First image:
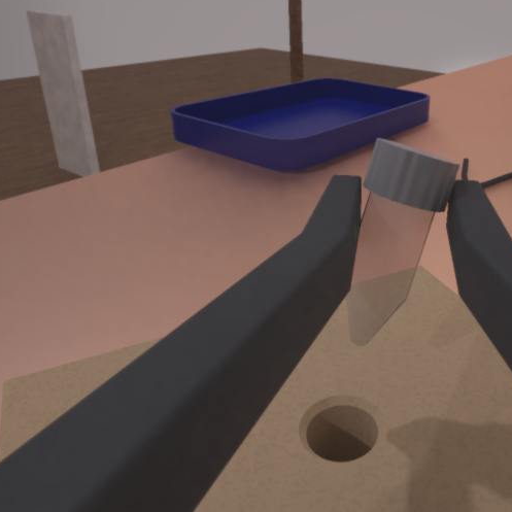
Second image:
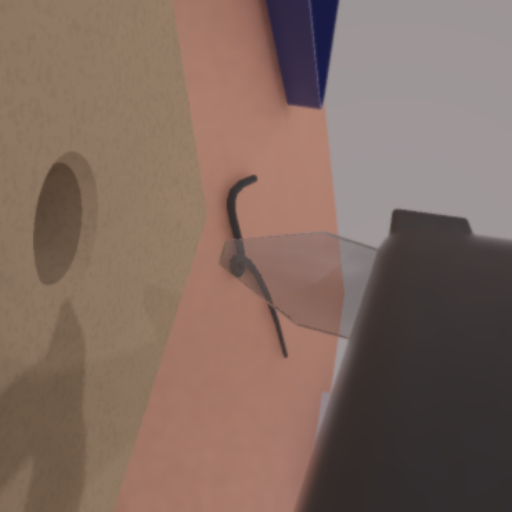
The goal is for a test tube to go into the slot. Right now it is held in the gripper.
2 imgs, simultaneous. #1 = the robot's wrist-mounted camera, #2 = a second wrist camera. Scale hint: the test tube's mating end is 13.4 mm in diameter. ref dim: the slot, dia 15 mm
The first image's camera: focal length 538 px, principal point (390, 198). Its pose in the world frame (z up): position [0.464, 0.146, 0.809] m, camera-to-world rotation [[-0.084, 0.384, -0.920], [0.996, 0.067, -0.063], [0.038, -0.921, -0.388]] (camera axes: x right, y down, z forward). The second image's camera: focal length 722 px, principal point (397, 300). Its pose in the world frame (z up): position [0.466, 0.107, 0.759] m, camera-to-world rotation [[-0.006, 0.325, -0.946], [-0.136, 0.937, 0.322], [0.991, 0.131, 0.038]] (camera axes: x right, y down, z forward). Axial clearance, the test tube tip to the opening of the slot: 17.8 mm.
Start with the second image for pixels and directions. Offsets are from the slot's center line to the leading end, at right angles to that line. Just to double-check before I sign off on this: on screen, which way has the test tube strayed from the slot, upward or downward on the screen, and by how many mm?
Downward, 1 mm
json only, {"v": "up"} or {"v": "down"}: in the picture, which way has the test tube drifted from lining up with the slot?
{"v": "down"}
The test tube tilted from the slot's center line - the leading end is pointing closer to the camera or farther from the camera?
Closer
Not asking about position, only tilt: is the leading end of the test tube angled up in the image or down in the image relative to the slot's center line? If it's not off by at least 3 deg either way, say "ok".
Up
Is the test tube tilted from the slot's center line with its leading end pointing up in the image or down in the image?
Up
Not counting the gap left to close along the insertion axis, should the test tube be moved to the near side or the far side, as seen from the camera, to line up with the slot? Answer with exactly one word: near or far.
near
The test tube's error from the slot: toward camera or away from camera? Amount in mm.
Away from camera, 6 mm.
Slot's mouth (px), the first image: (342, 426)
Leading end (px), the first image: (358, 341)
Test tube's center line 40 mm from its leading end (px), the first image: (417, 153)
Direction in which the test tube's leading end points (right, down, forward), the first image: [-0.30, 0.94, 0.15]
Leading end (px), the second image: (222, 252)
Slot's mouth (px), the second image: (68, 225)
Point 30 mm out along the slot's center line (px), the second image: (312, 258)
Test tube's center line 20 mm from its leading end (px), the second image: (362, 293)
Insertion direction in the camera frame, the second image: [-0.99, -0.13, -0.04]
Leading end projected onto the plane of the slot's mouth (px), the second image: (86, 234)
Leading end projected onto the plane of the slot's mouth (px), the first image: (357, 409)
